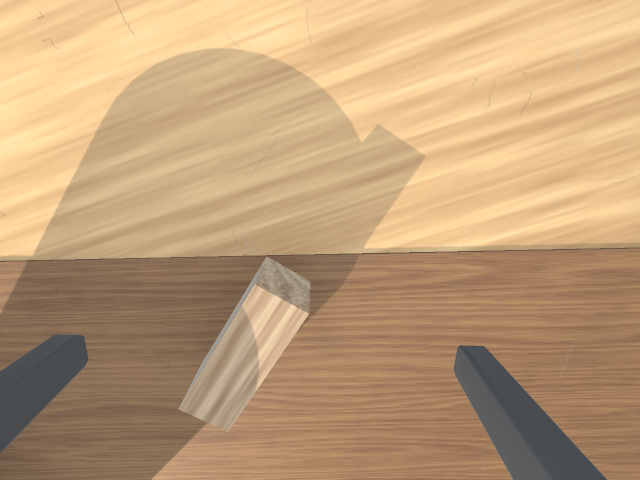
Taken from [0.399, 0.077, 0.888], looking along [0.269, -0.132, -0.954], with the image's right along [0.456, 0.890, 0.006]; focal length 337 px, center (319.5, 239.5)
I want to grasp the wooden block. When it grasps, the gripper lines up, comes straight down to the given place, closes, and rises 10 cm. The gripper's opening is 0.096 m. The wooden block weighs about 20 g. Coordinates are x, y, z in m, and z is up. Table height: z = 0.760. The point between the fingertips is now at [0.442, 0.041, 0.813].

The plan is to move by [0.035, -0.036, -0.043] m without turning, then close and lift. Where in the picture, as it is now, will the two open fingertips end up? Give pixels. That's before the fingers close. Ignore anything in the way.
[137, 383] and [364, 389]

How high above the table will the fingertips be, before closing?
0.011 m

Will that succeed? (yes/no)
yes

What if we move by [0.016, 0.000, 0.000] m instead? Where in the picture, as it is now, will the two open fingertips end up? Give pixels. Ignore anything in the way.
[123, 392] and [475, 401]

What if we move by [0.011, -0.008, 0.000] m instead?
[88, 392] and [441, 400]

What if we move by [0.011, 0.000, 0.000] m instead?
[113, 380] and [469, 389]

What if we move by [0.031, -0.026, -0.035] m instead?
[142, 379] and [386, 385]

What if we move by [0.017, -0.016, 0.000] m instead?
[80, 418] and [423, 426]

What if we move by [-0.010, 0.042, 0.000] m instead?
[202, 243] and [608, 256]

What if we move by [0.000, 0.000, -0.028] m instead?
[141, 297] and [423, 305]
